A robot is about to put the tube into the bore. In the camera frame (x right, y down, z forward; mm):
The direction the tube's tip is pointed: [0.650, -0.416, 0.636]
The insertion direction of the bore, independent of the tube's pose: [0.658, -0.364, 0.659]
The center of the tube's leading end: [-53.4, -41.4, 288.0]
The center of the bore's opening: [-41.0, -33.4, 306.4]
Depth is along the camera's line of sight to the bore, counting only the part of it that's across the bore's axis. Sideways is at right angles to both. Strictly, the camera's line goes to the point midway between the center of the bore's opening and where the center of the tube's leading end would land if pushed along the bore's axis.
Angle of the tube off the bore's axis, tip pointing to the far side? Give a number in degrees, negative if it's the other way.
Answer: -1

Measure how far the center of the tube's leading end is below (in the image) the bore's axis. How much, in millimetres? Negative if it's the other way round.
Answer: -15

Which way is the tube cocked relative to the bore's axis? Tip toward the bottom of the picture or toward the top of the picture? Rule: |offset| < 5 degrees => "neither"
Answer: neither

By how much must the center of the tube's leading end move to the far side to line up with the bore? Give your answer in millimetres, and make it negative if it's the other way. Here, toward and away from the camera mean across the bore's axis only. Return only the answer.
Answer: 6
